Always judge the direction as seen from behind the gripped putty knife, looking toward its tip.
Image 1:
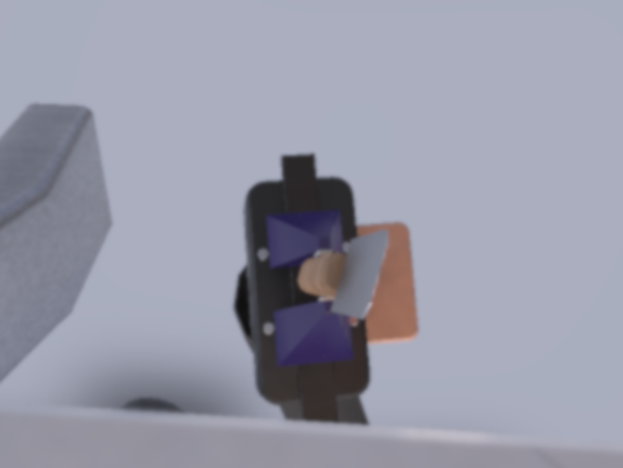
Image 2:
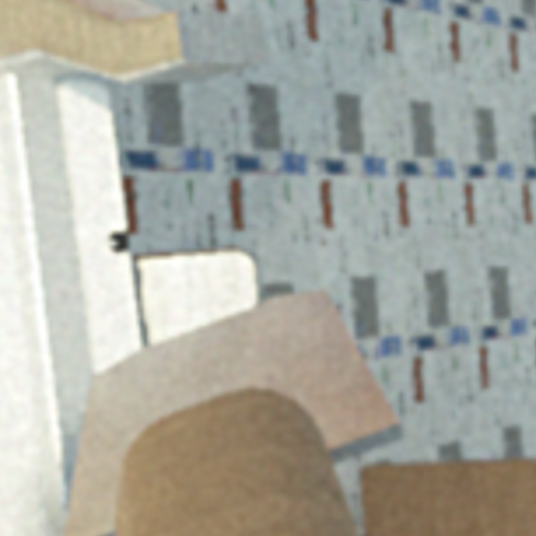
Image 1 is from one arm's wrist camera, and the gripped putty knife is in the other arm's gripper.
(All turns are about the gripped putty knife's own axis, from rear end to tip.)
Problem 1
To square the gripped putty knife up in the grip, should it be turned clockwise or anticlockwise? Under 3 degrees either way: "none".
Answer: clockwise
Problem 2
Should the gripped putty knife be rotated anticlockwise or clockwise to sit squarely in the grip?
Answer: clockwise
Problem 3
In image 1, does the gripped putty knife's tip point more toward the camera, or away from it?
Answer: toward
